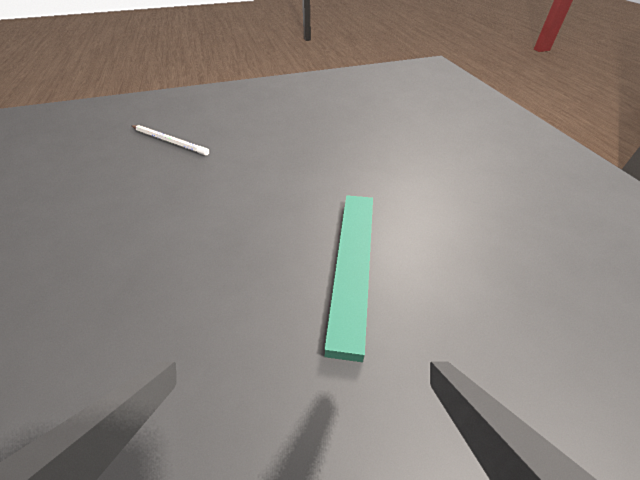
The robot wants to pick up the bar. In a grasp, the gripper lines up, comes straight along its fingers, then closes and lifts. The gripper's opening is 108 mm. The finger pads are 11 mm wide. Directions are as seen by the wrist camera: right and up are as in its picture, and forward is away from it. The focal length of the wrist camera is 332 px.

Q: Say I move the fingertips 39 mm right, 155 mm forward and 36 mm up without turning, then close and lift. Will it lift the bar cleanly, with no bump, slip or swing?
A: Yes

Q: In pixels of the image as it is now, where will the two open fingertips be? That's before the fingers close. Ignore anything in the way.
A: [295, 263] and [416, 263]

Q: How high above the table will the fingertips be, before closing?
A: 10 mm

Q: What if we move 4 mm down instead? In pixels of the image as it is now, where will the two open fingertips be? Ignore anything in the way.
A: [176, 383] and [429, 383]

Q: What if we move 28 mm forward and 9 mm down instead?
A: [199, 368] and [411, 367]
